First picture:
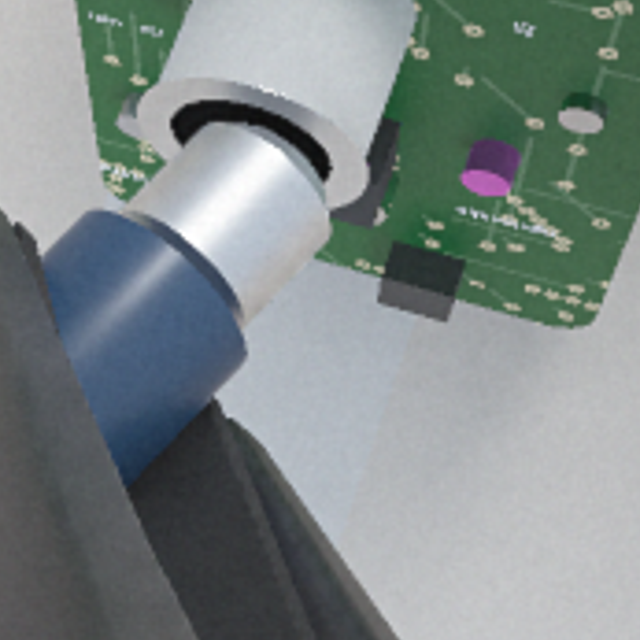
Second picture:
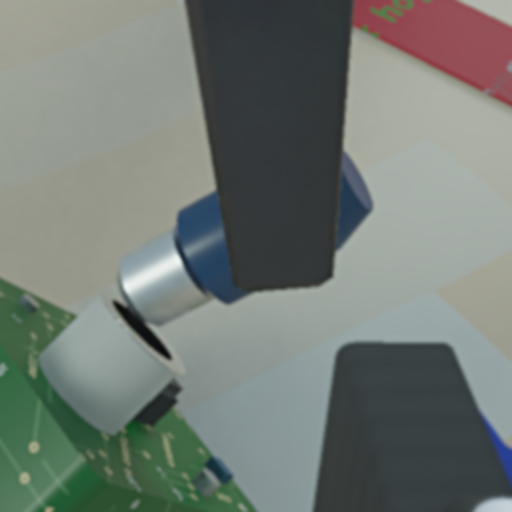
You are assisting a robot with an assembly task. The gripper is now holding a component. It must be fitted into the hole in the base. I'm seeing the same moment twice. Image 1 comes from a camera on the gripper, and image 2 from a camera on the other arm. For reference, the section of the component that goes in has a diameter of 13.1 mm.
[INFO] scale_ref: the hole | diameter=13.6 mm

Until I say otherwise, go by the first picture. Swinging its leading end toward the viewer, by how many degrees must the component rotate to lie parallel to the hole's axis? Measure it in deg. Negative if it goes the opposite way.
0

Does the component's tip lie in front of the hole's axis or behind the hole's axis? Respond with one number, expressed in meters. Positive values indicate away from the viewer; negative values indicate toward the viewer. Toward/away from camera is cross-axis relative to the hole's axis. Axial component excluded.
-0.0045

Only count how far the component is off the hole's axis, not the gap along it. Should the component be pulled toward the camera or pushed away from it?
pushed

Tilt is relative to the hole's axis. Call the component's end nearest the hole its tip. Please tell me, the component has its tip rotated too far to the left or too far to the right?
Too far to the right.

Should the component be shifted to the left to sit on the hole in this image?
Yes
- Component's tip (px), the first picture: [279, 169]
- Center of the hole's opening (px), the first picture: [250, 146]
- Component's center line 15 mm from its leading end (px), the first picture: [152, 299]
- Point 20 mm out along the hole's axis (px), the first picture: [165, 361]
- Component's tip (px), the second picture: [133, 294]
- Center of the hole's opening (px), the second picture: [142, 330]
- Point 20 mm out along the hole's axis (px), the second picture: [229, 242]
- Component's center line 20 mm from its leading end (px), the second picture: [239, 238]
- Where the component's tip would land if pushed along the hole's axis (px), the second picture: [118, 309]
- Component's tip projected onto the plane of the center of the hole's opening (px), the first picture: [293, 133]

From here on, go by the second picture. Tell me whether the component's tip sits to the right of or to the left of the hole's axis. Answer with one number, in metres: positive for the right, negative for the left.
-0.0050

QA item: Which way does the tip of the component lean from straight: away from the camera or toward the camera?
The tip leans 14° away from the camera.
